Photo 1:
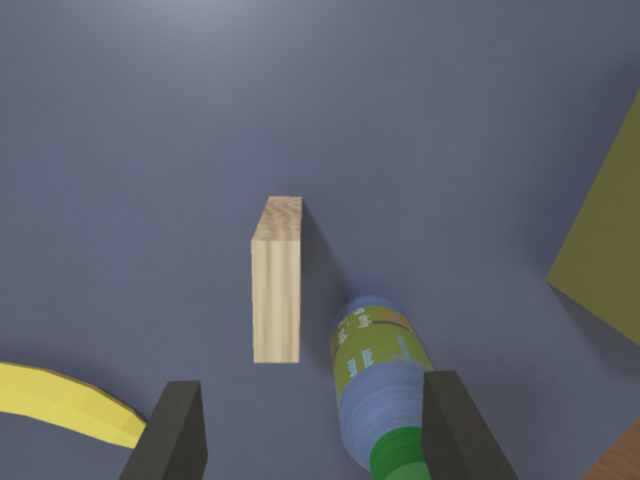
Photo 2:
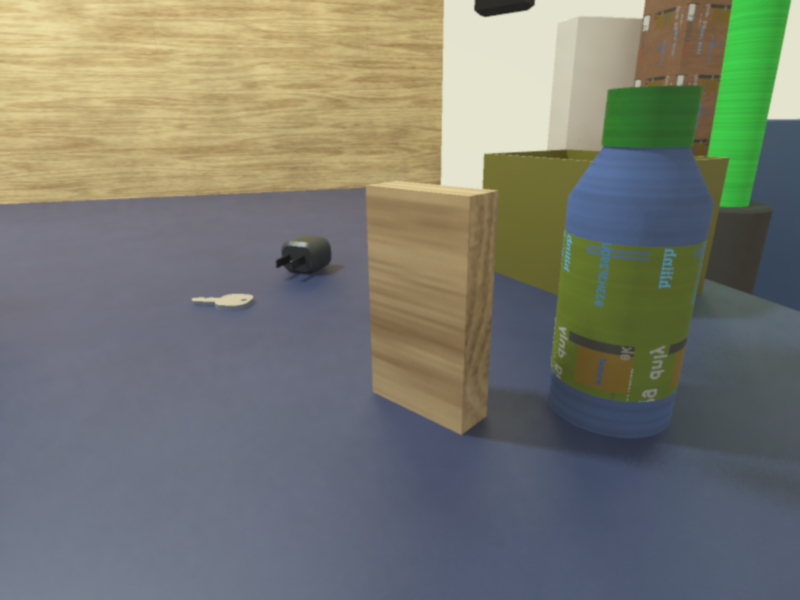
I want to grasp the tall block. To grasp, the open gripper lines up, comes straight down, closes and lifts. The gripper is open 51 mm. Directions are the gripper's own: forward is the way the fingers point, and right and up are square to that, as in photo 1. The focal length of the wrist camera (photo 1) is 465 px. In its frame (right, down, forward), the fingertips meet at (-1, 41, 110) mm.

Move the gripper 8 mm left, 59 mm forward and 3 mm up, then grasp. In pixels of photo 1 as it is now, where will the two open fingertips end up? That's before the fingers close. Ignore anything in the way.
(217, 303) and (359, 298)

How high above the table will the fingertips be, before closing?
87 mm

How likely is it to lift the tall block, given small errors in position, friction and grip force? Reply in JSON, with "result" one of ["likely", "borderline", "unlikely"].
{"result": "borderline"}

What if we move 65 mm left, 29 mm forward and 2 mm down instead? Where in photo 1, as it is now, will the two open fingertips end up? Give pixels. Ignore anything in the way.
(6, 368) and (180, 362)

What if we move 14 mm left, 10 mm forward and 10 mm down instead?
(162, 426) and (355, 418)
